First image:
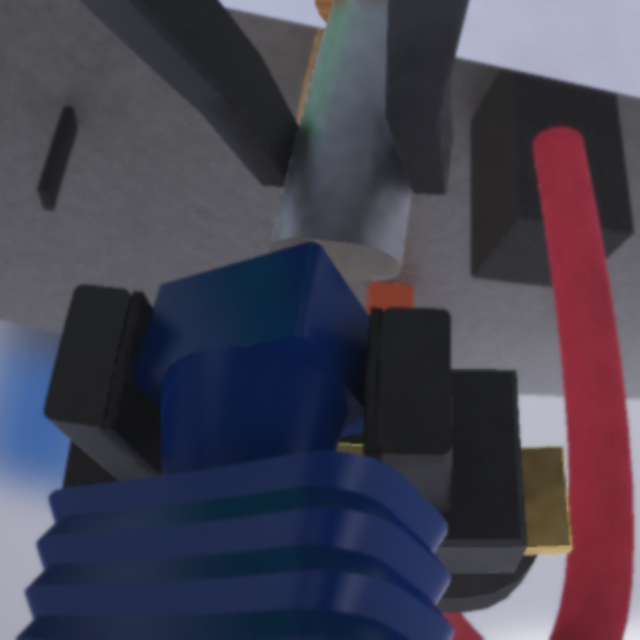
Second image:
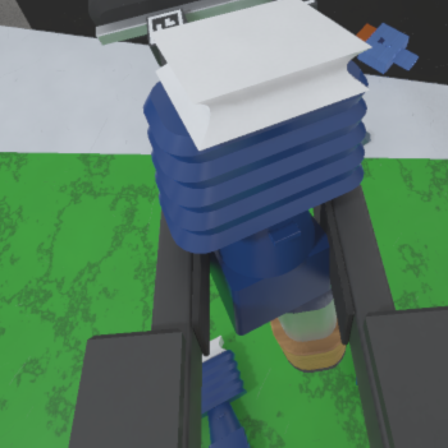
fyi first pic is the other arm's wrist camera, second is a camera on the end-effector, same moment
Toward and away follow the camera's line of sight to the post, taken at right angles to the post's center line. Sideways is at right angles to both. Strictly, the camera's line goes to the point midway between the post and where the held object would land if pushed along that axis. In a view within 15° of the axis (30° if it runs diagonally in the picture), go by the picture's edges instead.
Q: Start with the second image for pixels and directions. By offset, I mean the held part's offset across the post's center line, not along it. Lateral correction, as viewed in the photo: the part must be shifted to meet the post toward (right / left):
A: Right

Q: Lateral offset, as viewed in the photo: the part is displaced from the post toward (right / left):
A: Left

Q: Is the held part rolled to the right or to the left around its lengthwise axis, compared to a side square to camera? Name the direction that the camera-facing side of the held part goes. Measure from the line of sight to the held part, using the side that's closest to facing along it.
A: right

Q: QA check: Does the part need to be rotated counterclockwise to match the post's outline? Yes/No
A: No

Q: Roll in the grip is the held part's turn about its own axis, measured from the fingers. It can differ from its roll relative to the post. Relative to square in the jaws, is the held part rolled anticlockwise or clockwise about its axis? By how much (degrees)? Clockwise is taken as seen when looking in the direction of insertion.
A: anticlockwise, 22.7 degrees

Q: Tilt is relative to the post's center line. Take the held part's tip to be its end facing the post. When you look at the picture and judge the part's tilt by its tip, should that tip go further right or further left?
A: The tip should go further right.

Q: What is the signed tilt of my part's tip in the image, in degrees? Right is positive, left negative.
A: -4.2°

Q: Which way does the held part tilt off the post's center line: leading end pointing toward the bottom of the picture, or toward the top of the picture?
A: down

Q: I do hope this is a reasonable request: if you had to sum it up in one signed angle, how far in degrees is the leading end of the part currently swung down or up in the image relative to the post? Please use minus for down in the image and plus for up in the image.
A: -22.8°
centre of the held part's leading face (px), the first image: [269, 312]
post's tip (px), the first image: [335, 260]
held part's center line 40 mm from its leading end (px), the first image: [229, 577]
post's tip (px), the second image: [300, 283]
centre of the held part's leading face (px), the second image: [268, 277]
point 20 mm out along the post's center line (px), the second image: [296, 263]
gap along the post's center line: 9.1 mm
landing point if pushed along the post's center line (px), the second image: [271, 285]
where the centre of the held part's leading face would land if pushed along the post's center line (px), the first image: [281, 253]

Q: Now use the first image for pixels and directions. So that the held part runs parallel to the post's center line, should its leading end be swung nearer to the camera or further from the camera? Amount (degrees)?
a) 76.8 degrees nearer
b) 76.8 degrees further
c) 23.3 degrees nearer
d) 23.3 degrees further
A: c

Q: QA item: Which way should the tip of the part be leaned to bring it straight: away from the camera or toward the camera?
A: The tip should be leaned 23.3° toward the camera.
